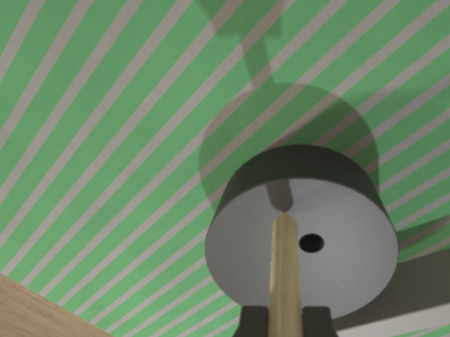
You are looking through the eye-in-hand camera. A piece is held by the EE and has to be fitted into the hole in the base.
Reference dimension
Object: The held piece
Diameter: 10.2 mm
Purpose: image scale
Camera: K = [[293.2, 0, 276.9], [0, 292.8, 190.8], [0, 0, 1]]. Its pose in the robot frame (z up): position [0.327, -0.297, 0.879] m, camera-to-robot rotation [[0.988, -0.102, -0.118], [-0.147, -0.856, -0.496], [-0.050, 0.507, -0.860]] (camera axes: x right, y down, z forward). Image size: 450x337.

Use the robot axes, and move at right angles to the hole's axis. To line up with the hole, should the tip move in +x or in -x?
+x
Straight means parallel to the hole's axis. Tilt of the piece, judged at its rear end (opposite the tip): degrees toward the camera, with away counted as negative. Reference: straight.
-3°
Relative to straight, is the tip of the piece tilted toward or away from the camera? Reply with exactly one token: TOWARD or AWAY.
TOWARD
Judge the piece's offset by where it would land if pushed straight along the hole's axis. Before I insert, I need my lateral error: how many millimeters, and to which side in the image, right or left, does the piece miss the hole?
12 mm, left
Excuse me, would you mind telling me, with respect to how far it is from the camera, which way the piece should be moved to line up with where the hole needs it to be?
Farther from the camera
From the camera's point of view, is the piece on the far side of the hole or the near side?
The near side
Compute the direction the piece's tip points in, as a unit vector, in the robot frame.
[-0.02, 0.05, -1.00]
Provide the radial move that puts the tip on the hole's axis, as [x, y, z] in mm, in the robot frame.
[10.3, -19.4, 0.0]
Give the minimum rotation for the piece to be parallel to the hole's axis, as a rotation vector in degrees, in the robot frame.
[-3, -1, 0]
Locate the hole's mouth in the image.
[311, 243]
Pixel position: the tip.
[285, 215]
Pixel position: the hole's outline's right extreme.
[324, 243]
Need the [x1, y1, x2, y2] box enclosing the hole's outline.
[298, 233, 324, 253]
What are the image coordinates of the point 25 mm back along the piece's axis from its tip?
[285, 255]
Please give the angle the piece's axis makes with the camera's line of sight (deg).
38
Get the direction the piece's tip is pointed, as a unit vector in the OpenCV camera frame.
[0.02, -0.55, 0.84]
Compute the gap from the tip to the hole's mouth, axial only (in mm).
2
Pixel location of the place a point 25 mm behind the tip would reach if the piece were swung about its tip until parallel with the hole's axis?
[283, 253]
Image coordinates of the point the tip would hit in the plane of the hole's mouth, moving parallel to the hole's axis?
[285, 212]
